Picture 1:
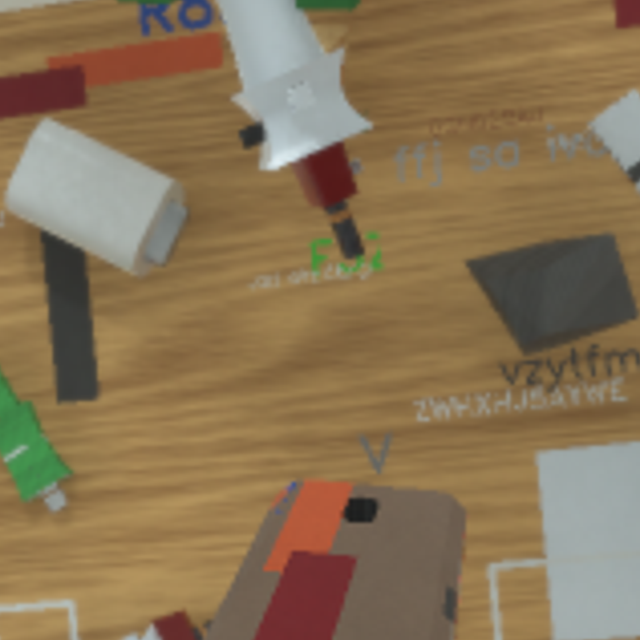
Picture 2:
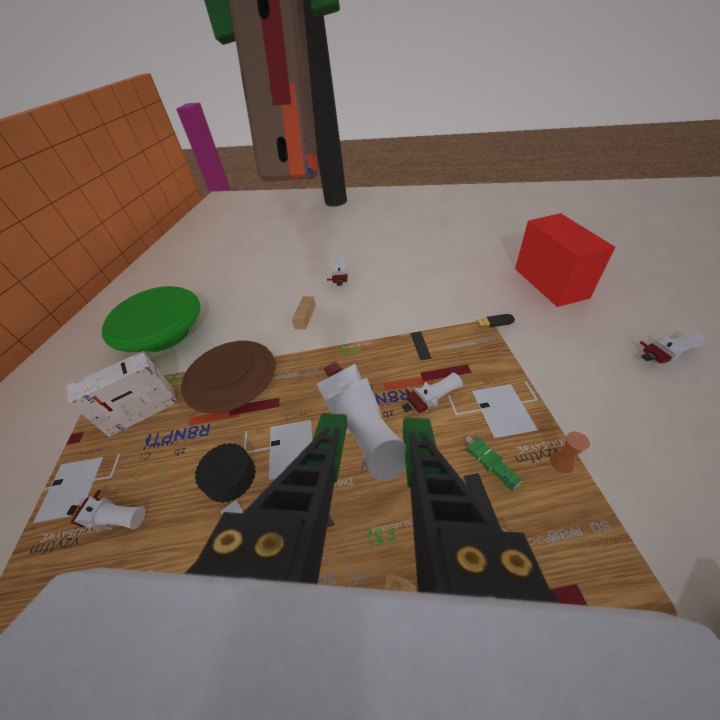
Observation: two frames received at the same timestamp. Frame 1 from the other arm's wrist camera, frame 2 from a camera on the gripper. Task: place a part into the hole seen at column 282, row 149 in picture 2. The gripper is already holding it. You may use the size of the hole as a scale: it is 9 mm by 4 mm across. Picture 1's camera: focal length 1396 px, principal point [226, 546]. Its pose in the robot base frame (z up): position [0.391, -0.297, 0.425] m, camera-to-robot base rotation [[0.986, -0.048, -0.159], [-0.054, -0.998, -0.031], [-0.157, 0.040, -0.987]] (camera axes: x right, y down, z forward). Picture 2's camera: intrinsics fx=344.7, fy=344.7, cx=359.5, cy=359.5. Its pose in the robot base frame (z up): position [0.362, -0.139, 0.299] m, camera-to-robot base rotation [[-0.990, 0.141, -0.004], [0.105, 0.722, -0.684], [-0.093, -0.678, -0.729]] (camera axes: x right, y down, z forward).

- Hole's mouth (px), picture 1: [360, 509]
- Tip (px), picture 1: [354, 255]
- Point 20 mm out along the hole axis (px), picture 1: [371, 345]
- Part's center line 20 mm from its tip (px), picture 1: [313, 149]
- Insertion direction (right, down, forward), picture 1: [-0.02, 0.93, 0.38]
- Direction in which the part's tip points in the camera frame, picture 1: [0.39, 0.88, 0.27]
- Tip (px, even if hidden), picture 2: [331, 372]
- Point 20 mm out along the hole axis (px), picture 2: [267, 145]
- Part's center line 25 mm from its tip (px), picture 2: [347, 397]
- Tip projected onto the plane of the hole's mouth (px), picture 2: [334, 360]
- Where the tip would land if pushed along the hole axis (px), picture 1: [350, 323]
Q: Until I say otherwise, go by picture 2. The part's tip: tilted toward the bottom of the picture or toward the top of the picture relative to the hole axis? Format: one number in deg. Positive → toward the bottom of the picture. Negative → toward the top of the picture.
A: 1
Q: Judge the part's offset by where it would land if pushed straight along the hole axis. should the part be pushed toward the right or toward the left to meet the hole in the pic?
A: toward the left
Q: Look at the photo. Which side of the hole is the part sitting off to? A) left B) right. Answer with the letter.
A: B
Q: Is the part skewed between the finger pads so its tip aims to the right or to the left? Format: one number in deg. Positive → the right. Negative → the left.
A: -25
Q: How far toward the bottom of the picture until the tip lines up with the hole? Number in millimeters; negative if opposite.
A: -96
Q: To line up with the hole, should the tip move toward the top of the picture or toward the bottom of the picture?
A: Up
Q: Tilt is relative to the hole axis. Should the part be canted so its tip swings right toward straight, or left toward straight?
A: Right
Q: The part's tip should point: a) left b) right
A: b
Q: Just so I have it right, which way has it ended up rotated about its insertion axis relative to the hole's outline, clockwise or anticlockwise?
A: Anticlockwise
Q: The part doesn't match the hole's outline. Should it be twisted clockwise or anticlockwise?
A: clockwise
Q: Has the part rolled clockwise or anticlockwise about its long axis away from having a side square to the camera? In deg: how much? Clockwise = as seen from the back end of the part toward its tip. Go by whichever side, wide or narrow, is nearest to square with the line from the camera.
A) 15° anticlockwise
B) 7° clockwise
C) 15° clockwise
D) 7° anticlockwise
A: B
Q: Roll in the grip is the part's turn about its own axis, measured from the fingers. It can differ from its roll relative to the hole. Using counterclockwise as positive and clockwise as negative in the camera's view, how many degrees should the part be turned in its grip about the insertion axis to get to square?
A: -21°
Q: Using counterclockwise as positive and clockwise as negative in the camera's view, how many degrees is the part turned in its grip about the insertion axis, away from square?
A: +21°
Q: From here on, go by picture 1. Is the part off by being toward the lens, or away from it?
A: Away from the lens, 98 mm.
